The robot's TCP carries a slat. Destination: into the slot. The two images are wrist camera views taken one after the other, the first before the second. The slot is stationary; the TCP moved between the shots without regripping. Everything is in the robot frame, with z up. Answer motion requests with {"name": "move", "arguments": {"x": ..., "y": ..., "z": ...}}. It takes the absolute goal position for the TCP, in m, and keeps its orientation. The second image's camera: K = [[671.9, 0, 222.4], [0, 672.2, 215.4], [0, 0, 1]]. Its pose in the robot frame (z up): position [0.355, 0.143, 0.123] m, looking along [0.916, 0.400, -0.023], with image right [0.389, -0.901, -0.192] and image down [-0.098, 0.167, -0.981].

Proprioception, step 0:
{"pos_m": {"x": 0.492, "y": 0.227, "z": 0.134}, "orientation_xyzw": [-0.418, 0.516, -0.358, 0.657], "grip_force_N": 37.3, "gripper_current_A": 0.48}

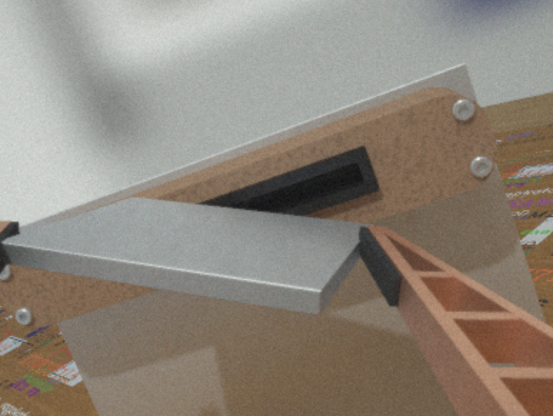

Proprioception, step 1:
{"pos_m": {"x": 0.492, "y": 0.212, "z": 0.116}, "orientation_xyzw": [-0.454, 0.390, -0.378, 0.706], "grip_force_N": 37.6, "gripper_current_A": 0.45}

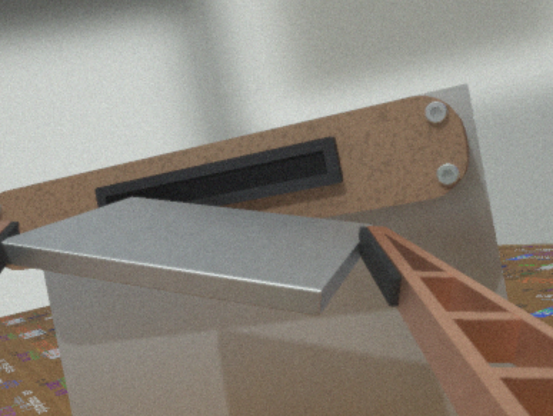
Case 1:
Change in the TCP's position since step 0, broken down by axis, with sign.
{"x": 0.000, "y": -0.015, "z": -0.018}
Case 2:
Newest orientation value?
[-0.454, 0.390, -0.378, 0.706]
